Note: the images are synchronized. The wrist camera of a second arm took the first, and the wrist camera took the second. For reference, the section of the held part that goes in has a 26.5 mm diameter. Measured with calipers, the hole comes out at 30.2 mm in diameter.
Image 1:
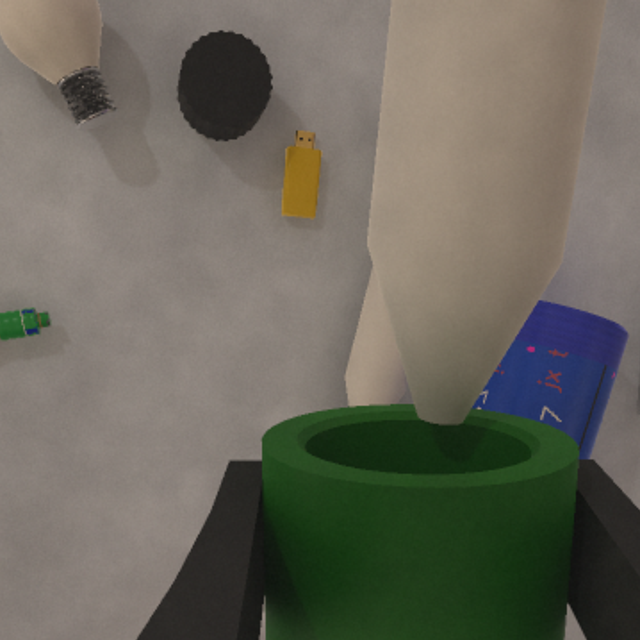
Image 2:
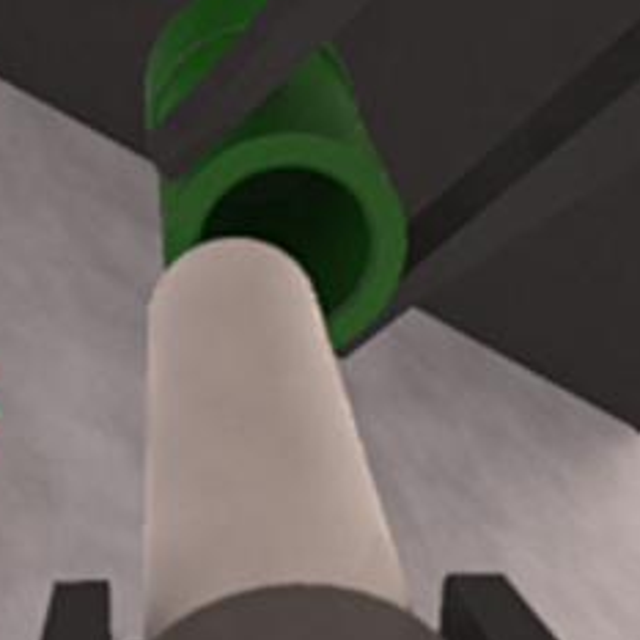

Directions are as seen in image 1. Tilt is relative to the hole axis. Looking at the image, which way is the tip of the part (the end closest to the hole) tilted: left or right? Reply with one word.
left
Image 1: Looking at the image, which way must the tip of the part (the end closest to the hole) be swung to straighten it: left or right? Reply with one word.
right
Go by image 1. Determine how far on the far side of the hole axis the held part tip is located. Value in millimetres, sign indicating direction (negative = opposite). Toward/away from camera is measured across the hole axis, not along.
10.0
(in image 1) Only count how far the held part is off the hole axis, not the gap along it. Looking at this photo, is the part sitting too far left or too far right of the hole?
It's sitting too far right.
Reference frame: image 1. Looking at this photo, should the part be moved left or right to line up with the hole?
It should be moved left.
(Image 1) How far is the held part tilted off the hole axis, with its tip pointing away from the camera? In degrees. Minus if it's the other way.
2
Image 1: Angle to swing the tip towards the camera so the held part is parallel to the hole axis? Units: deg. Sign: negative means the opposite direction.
2
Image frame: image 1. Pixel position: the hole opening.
(416, 438)
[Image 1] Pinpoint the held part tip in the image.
(440, 418)
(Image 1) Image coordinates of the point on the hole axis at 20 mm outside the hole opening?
(420, 288)
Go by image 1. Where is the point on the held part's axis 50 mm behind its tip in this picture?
(491, 44)
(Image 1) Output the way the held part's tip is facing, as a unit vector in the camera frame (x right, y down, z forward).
[-0.08, 0.95, 0.30]
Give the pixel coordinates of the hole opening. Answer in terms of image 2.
(284, 254)
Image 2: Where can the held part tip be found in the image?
(225, 271)
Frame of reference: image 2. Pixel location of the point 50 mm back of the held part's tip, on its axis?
(242, 388)
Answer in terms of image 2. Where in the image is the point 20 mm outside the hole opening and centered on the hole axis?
(297, 305)
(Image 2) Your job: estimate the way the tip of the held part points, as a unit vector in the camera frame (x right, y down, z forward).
[0.00, -0.50, 0.87]
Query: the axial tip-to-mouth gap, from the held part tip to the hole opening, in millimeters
0.5 mm
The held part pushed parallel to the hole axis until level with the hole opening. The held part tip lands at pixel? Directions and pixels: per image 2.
(225, 270)
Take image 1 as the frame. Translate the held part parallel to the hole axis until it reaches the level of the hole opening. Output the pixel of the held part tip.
(440, 421)
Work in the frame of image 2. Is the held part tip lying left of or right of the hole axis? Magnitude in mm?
Left, 10.5 mm
